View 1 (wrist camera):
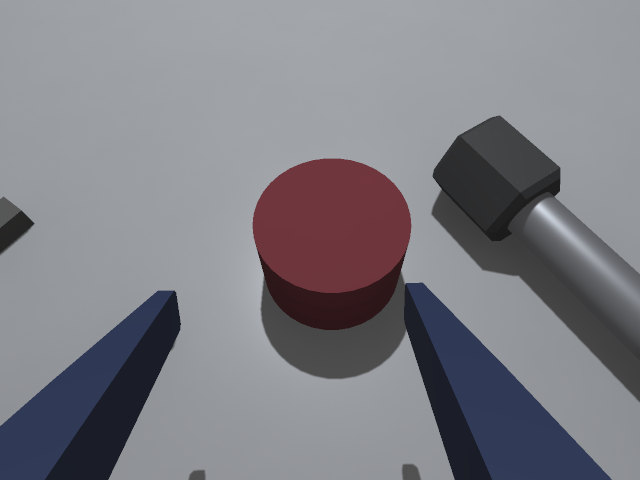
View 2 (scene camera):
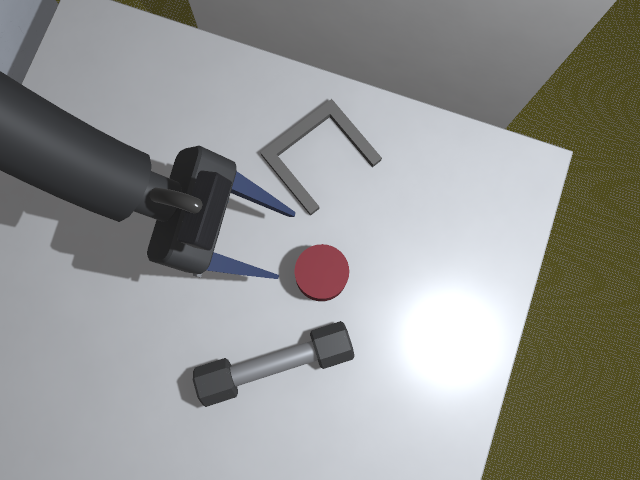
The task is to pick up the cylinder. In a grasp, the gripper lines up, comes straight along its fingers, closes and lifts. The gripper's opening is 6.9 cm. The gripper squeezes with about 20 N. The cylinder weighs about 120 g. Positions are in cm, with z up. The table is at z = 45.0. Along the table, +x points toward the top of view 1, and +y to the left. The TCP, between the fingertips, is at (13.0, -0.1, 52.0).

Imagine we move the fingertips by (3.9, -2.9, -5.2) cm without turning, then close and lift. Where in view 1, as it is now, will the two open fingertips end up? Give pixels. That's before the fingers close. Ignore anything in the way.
(290, 269) and (448, 264)

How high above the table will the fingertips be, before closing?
1.8 cm

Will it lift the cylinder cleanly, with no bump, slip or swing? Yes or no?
No

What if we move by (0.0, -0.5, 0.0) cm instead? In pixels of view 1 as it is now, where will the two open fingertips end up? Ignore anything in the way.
(193, 308) and (419, 301)

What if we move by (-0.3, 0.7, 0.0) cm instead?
(155, 317) and (383, 310)
